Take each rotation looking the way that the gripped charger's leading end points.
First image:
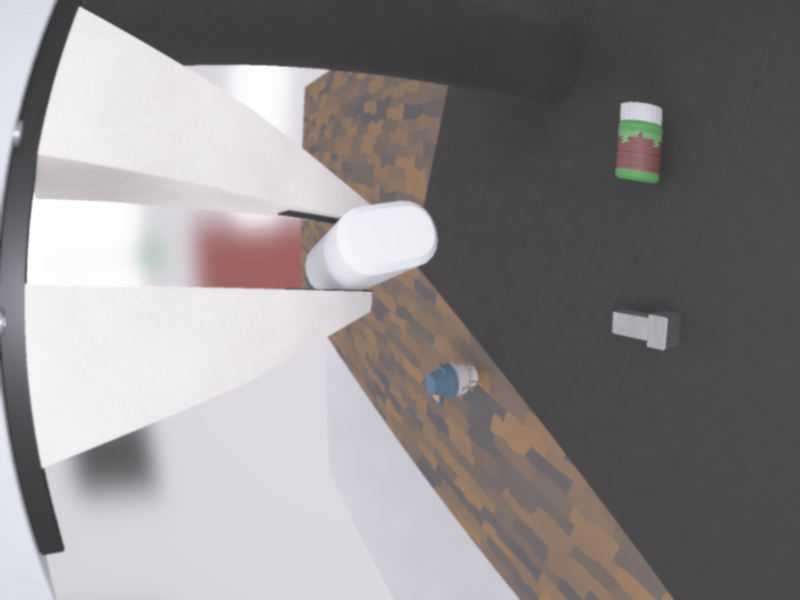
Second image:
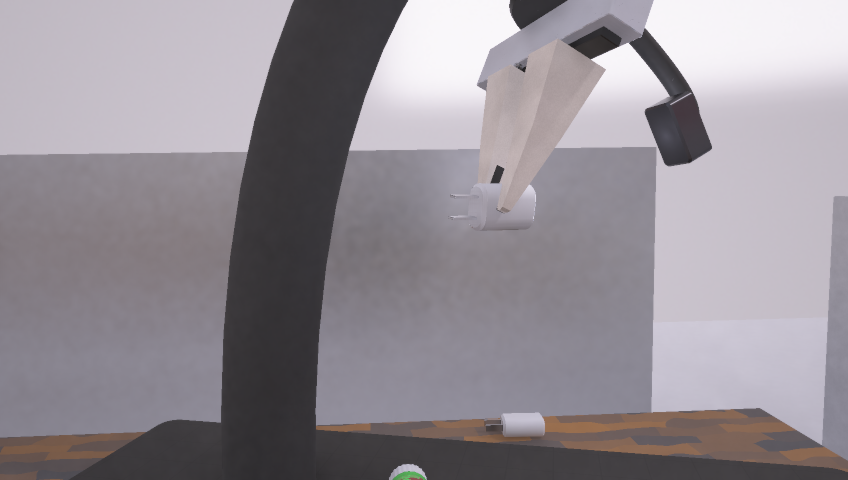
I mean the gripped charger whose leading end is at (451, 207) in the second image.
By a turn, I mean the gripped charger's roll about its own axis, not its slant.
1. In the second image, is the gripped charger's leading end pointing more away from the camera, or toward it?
Toward
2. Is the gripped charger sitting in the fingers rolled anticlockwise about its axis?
Yes
